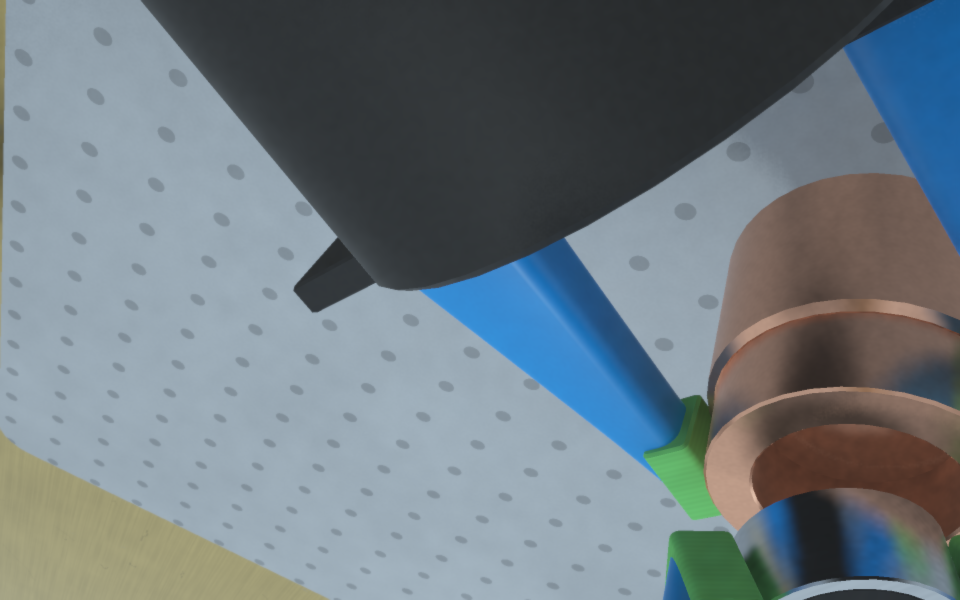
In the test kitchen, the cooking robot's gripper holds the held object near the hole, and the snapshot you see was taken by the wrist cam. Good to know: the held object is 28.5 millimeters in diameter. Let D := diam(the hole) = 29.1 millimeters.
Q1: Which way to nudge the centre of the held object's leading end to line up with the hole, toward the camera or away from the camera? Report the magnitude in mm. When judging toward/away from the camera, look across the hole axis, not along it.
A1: 3.0 mm toward

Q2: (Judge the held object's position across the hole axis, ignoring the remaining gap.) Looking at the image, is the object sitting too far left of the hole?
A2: Yes

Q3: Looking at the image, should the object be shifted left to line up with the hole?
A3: No

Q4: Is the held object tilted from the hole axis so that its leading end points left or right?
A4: Left

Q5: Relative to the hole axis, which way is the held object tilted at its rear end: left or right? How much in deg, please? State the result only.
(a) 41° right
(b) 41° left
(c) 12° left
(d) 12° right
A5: d

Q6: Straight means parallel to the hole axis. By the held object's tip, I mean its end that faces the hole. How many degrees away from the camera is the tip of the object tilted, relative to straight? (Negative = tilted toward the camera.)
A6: 3°

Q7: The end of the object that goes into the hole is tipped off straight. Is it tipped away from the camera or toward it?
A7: away

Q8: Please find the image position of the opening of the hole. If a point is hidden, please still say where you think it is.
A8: [857, 494]

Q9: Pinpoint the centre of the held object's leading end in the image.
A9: [834, 555]

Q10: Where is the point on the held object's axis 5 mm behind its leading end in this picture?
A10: [841, 586]

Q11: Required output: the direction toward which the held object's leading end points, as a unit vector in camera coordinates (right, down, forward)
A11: [0.11, -0.62, 0.78]

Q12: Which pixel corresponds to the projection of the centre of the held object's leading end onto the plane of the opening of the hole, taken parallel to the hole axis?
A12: [836, 505]
